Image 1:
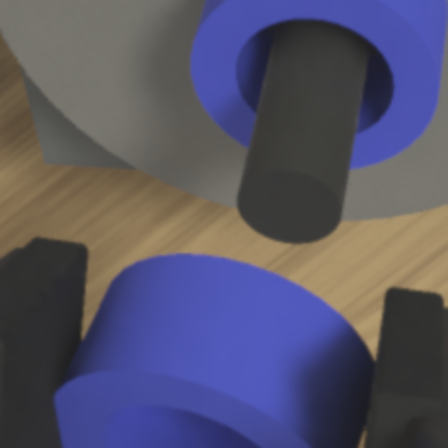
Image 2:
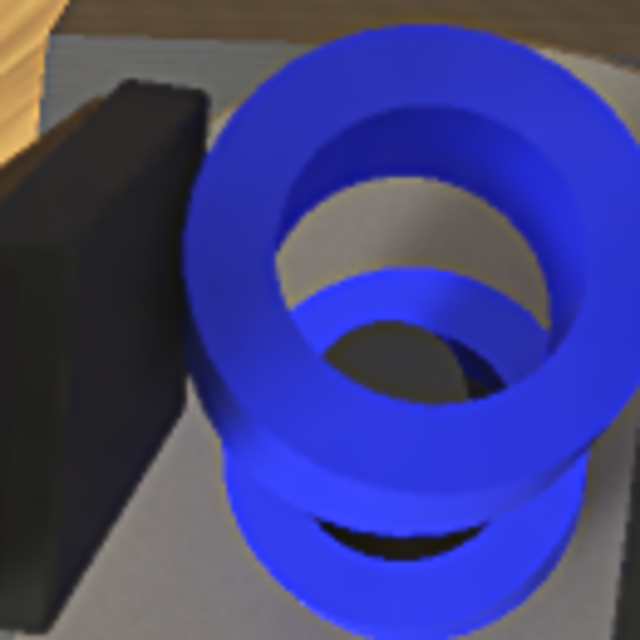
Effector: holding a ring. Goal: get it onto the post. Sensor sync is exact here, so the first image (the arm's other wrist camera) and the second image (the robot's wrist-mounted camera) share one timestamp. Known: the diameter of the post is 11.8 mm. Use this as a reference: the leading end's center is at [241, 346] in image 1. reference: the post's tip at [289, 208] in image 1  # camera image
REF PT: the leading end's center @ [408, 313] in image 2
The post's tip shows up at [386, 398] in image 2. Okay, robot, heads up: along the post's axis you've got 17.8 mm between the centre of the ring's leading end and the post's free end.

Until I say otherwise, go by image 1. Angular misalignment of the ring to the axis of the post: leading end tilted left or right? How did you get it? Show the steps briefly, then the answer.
Leading end at [241, 346]
10 mm back along its center line: [209, 424]
If it were straight, that would be at [224, 423]
The difference has a component of 15.6 px left
At about 10.0 px/mm, that's 15.6 / 10.0 = 1.6 mm
Its rear end leans asin(1.6 / 10) = 9° that way, so its leading end points right
Answer: Right
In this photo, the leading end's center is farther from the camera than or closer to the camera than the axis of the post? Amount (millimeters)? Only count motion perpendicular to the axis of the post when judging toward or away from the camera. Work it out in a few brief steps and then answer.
Leading end at [241, 346], post at [289, 208]
Gap along the axis ≈ 17.8 mm
Pushed straight on, it lands at [267, 222]
Its miss has a component of 18.7 px farther from the camera
Scale that way ≈ 6.04 px/mm
Offset = 18.7 / 6.04 = 3.1 mm
Answer: Farther, 3.1 mm
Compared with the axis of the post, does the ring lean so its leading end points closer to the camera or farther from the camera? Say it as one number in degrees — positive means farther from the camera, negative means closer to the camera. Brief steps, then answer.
If it were straight, the ring would be seen about 53° from end-on
It's seen about 58° from end-on
Its rear end leans 58 - 53 = 5° farther from the camera, so its leading end points closer to the camera
Answer: -5
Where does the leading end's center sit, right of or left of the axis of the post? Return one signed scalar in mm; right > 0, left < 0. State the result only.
-2.0
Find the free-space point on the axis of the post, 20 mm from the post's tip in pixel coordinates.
[261, 349]
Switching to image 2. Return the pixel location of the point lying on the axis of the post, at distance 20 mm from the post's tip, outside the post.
[364, 343]
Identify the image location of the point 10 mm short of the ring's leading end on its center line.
[426, 272]
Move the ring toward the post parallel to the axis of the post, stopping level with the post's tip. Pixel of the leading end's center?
[424, 364]
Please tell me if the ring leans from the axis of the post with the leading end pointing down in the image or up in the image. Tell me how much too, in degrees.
Down, 3°
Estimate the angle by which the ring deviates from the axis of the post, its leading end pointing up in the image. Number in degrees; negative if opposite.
-3
